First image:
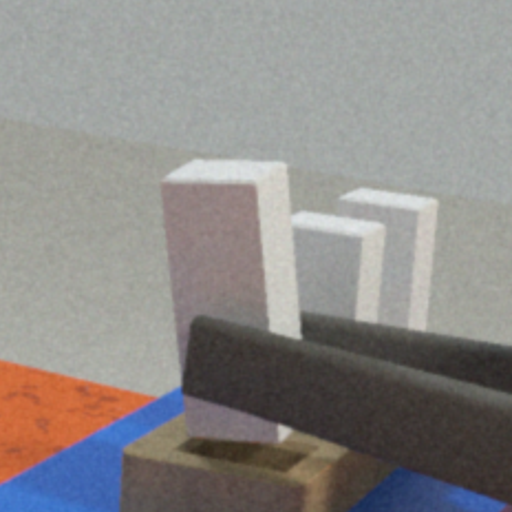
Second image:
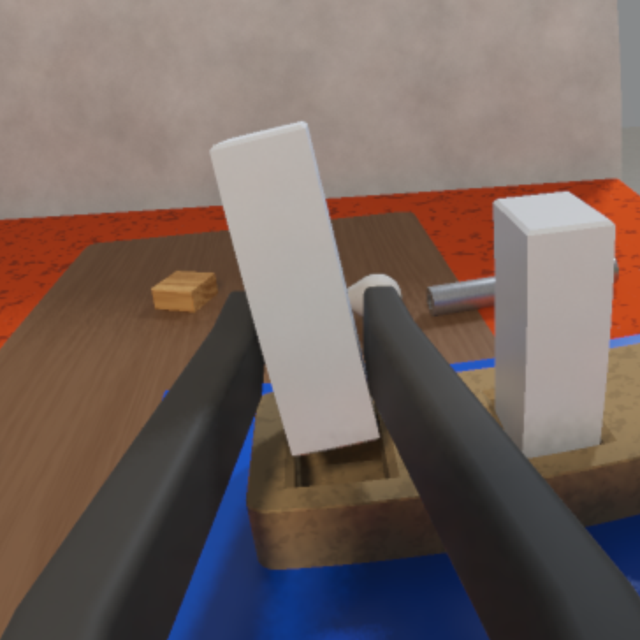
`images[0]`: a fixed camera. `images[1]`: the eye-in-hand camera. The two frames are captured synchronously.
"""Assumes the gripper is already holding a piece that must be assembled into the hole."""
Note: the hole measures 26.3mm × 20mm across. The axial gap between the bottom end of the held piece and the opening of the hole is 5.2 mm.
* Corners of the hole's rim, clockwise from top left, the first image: (181, 449), (215, 428), (311, 447), (281, 469)
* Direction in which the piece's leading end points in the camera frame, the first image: [0.07, 0.94, 0.33]
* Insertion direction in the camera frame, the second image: [0.10, 0.97, 0.24]
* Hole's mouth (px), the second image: (338, 442)
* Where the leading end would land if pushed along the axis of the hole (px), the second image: (337, 442)

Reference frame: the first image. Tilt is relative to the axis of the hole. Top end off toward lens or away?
toward
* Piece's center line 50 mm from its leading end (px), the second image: (279, 205)
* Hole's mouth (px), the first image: (247, 448)
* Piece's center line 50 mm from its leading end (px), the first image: (229, 231)
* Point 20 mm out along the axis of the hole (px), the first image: (252, 369)
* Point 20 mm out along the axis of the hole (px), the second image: (330, 365)
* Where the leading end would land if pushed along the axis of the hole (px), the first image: (246, 448)

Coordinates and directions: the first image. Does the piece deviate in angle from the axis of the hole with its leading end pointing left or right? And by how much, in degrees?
Right, 9°

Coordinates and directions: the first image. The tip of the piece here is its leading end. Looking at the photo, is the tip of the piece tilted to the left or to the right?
To the right.

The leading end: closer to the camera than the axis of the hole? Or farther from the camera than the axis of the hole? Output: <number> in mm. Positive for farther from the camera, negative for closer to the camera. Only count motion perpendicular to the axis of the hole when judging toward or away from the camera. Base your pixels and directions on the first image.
-0.3
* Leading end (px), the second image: (335, 423)
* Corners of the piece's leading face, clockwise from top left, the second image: (300, 409), (368, 394), (375, 439), (297, 456)
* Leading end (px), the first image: (248, 428)
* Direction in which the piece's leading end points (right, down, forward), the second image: [0.23, 0.97, 0.12]

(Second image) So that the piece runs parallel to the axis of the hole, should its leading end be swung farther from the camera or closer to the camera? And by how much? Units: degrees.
Farther, 7°

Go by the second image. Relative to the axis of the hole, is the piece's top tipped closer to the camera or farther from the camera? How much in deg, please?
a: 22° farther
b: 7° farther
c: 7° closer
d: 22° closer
b
